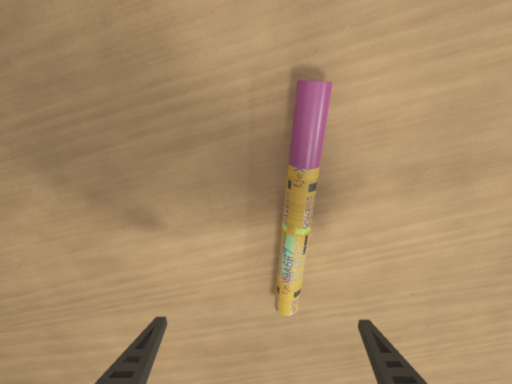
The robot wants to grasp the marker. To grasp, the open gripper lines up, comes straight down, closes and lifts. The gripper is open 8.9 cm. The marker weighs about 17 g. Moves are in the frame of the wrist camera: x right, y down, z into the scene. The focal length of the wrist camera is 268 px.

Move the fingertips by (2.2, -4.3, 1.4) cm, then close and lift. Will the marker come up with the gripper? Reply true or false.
false

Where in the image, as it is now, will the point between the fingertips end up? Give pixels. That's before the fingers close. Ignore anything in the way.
(302, 226)

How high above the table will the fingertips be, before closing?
2.2 cm
